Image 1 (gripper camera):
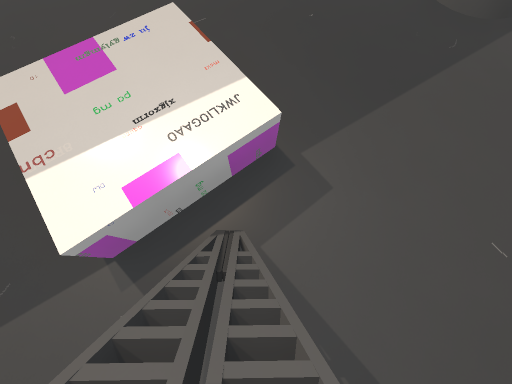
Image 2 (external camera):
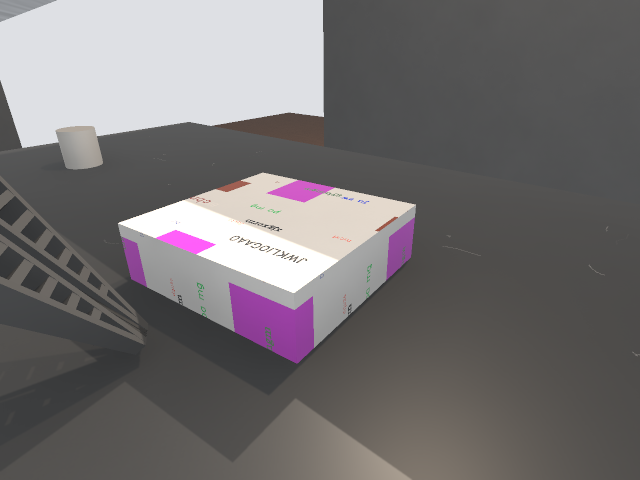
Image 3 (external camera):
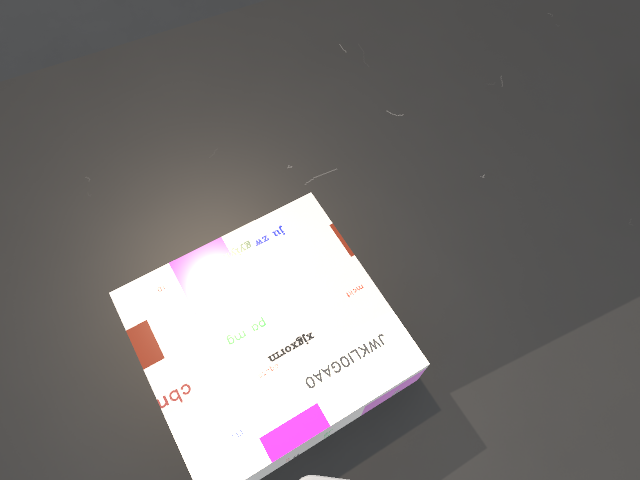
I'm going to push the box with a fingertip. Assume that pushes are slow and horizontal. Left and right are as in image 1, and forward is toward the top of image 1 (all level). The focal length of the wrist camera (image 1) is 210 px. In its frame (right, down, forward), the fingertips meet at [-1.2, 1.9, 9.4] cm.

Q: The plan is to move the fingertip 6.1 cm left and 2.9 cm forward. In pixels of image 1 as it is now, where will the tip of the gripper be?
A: [108, 173]

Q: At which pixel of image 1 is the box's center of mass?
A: [145, 119]

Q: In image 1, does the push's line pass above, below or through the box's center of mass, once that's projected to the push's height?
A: Below it

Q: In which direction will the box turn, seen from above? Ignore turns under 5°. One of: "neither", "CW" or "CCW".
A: CW
